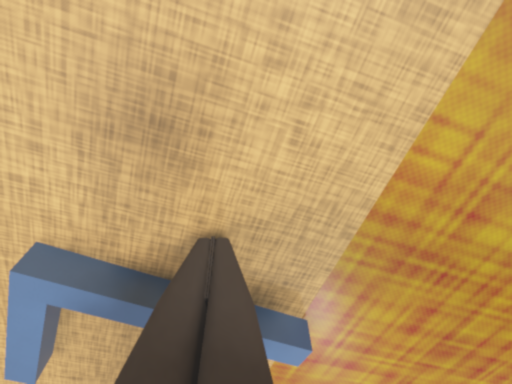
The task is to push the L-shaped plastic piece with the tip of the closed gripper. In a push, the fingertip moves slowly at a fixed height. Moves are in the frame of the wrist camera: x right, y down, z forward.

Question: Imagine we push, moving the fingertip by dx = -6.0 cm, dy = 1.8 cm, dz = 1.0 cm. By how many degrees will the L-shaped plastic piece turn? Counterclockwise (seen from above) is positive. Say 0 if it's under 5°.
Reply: 12
